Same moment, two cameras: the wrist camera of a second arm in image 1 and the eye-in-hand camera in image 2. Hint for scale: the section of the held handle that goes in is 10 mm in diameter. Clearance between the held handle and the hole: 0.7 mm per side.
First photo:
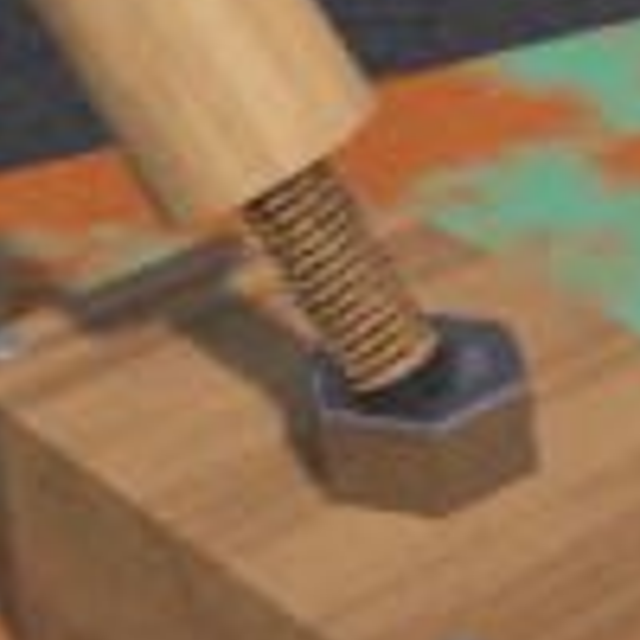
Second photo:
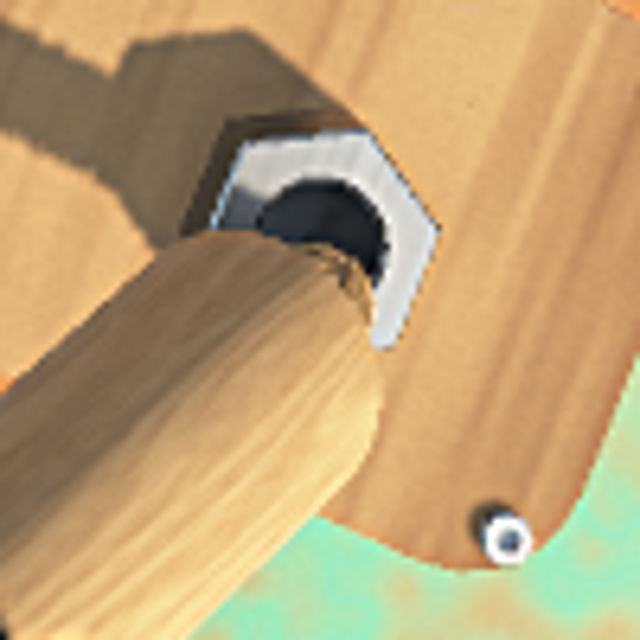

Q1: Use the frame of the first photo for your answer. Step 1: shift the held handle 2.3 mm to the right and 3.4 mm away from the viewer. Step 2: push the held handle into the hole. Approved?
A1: No. Swing the held handle's tail end 25.2 degrees to the right and 14.3 degrees toward the viewer, pivoting on its tip. Then make that move, and guide it straight in.
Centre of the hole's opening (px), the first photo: x=418, y=365
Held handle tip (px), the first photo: x=394, y=364
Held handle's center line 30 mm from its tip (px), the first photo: x=228, y=93
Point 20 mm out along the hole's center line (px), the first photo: x=402, y=179
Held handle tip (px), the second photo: x=324, y=298
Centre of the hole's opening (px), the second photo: x=320, y=246
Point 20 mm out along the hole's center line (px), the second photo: x=370, y=306
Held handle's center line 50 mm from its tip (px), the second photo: x=128, y=478
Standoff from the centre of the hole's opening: 2.3 mm
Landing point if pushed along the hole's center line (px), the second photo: x=318, y=291
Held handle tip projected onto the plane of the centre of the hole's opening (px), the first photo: x=395, y=385
